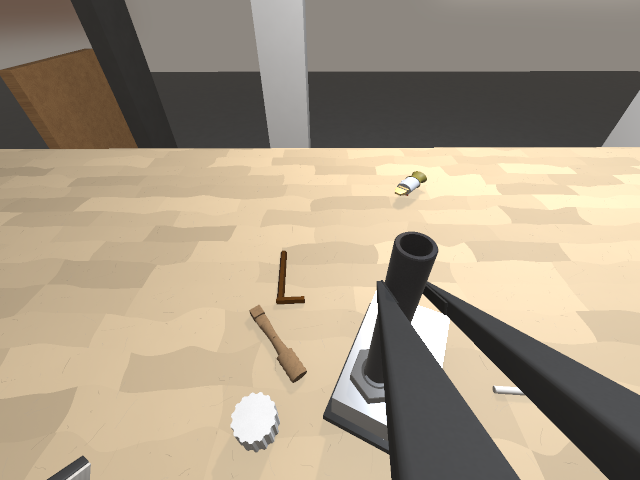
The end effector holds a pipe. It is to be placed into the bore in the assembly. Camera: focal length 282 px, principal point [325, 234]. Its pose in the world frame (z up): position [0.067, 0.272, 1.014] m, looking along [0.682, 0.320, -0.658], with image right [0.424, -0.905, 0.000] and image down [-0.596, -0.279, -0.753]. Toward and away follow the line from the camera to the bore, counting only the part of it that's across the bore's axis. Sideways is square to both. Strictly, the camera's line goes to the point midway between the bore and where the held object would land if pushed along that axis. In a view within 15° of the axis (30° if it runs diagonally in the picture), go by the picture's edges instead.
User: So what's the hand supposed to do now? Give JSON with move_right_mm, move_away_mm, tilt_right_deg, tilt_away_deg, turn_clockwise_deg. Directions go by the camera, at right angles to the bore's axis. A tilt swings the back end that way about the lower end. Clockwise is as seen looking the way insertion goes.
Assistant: {"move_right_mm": 0.0, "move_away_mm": 0.0, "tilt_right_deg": -1, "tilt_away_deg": 0, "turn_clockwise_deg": 0}

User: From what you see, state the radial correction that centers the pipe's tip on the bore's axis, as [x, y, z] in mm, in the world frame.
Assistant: [0.0, 0.0, 0.0]

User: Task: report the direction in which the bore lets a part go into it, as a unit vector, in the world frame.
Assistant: [0.00, 0.00, -1.00]

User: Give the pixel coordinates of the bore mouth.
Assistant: [377, 371]

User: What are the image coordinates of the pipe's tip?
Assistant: [378, 369]

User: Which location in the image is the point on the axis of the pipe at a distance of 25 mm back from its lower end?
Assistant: [383, 351]

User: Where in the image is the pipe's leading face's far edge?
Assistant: [381, 358]

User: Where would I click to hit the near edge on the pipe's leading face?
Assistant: [374, 382]

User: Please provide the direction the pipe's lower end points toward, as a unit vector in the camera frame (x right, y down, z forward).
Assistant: [-0.01, 0.75, 0.66]

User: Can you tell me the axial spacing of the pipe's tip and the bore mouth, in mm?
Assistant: 2

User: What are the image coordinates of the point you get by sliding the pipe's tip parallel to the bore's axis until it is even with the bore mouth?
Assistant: [377, 371]

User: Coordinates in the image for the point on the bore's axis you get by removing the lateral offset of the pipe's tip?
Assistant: [378, 369]

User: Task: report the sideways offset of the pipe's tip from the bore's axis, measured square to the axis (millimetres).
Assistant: 0
